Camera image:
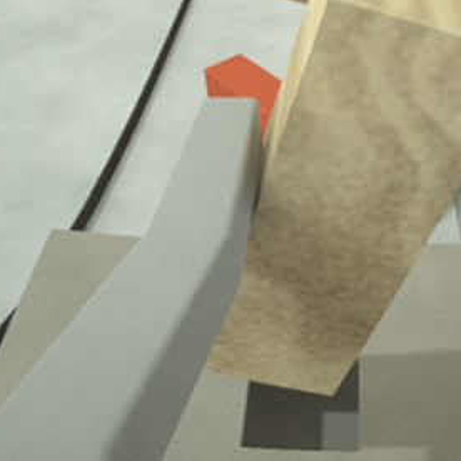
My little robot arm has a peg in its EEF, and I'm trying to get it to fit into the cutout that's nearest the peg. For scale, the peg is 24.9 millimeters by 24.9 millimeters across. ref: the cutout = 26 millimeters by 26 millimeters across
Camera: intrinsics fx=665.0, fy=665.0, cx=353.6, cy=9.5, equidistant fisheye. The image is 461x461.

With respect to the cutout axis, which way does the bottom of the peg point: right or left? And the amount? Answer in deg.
Left, 18 degrees
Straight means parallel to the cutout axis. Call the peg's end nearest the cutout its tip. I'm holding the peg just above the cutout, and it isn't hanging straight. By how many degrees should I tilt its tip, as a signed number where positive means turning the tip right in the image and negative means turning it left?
18°
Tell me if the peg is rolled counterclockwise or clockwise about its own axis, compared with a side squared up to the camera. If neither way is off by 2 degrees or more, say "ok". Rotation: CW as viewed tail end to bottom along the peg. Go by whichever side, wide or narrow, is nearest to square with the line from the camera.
Counterclockwise
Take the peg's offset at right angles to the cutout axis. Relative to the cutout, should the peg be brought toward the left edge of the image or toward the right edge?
It should be brought toward the right edge.
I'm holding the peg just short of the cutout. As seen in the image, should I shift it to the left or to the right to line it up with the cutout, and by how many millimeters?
To the right, 4 mm
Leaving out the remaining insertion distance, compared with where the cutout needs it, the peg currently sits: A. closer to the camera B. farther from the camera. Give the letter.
B
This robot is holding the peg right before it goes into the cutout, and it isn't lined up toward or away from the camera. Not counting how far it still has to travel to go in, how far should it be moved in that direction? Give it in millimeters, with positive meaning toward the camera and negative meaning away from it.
+1 mm
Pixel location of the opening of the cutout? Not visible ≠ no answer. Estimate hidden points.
(302, 401)
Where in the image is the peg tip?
(272, 334)
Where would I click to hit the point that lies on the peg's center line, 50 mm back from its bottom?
(350, 155)
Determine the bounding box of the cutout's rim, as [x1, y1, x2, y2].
[239, 354, 359, 451]
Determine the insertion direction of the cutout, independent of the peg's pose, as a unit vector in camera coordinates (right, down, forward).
[0.00, 0.89, 0.46]
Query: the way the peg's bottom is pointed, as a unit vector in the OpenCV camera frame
[-0.32, 0.85, 0.42]
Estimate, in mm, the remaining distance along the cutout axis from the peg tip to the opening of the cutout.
28 mm
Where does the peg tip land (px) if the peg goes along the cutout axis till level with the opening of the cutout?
(283, 399)
